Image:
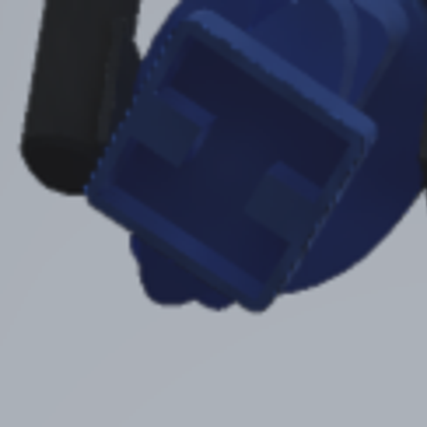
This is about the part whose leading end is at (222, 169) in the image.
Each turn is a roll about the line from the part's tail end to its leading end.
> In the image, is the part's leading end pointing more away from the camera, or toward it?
Toward
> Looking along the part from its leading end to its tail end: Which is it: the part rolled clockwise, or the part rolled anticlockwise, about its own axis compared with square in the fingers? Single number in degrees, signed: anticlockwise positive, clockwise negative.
-31
